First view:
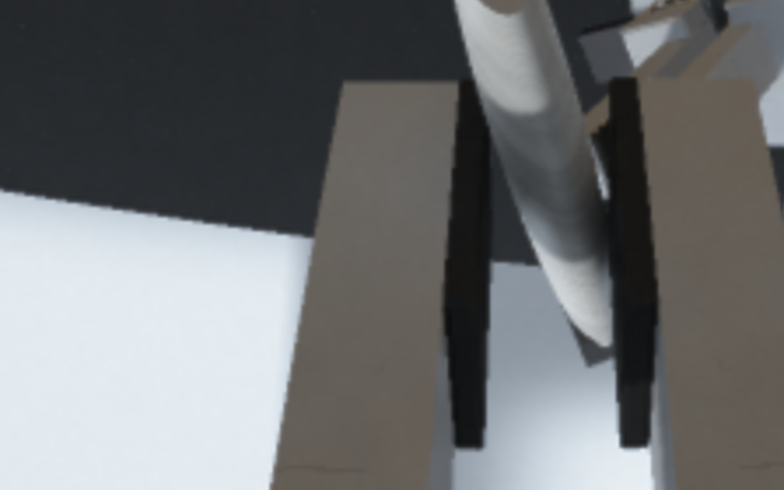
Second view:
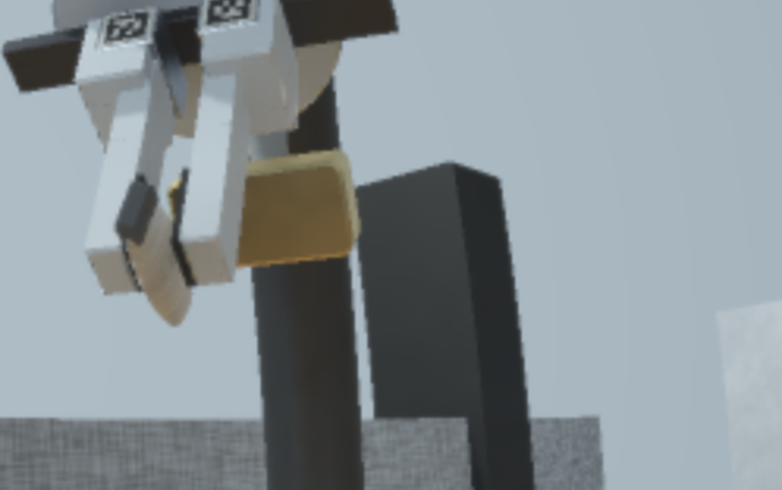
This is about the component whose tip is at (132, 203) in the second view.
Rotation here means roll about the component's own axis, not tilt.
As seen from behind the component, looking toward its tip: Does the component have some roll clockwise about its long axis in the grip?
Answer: No

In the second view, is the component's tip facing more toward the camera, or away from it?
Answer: Toward

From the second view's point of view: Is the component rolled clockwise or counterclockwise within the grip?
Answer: Clockwise

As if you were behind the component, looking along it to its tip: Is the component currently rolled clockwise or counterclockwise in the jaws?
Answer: Counterclockwise
